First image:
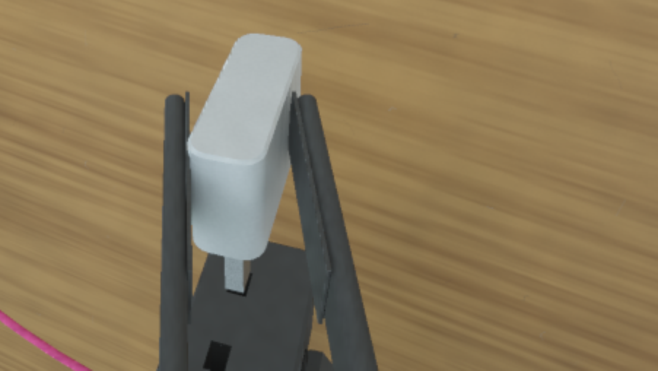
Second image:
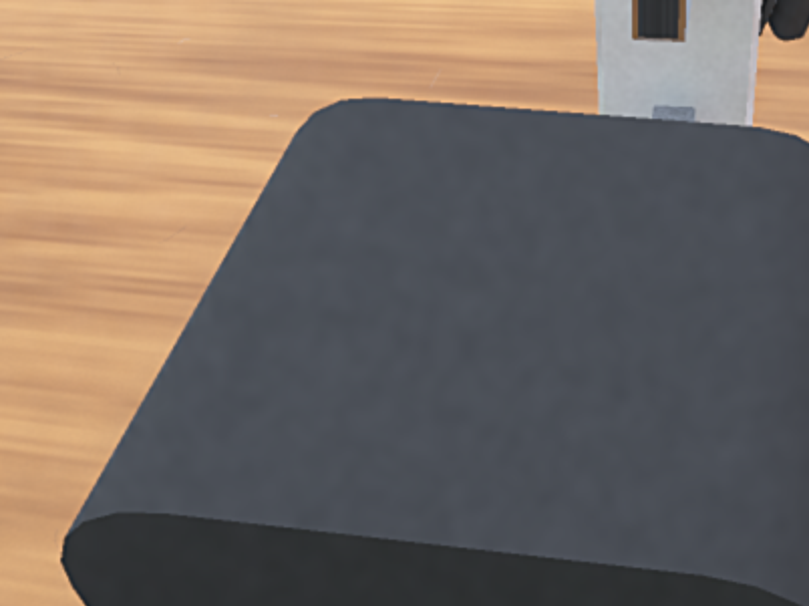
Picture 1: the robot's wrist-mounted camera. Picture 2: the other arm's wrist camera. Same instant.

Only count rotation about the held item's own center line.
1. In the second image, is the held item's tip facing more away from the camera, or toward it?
Toward
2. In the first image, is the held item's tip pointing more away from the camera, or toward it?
Away
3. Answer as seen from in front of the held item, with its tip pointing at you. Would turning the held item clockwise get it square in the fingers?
Yes
